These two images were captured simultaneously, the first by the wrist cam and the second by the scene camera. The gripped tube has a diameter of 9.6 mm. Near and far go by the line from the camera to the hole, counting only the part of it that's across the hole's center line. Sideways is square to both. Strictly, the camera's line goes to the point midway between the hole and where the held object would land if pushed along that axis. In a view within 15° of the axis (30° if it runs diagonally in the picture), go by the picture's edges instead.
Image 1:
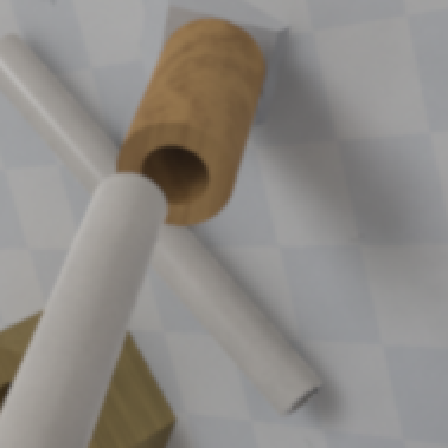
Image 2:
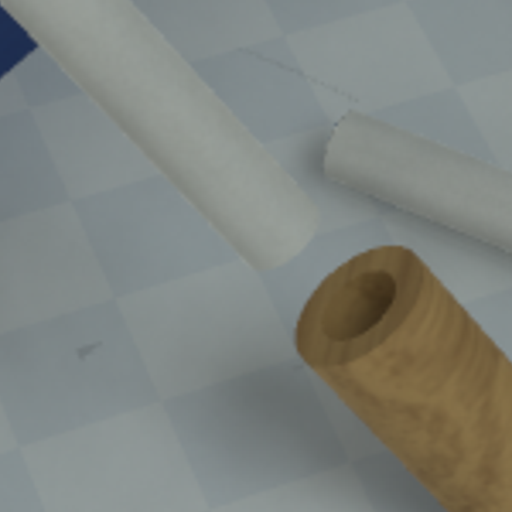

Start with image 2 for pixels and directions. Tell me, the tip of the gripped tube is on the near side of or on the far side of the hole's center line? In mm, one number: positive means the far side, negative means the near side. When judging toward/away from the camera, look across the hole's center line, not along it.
-6
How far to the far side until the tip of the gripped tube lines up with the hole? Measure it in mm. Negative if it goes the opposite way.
6
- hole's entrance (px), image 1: x=174, y=175
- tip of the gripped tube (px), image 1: x=130, y=204
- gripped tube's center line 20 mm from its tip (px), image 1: x=95, y=296
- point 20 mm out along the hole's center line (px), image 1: x=147, y=255
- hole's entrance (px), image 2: x=358, y=305
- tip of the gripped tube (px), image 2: x=281, y=235
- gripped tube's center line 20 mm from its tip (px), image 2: x=169, y=113
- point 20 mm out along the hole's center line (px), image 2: x=254, y=192
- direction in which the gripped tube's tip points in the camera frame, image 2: [0.48, 0.63, 0.61]
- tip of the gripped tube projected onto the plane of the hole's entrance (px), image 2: x=374, y=335
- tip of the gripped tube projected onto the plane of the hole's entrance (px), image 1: x=156, y=136
